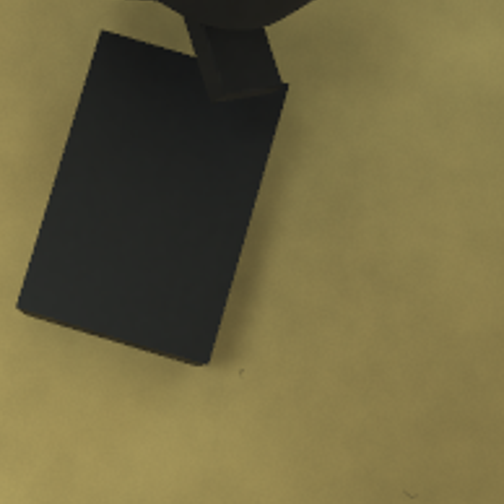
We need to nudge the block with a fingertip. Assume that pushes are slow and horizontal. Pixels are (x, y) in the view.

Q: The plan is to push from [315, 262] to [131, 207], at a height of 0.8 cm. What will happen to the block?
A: It slides along with almost no turn.

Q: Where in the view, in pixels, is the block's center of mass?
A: [150, 205]
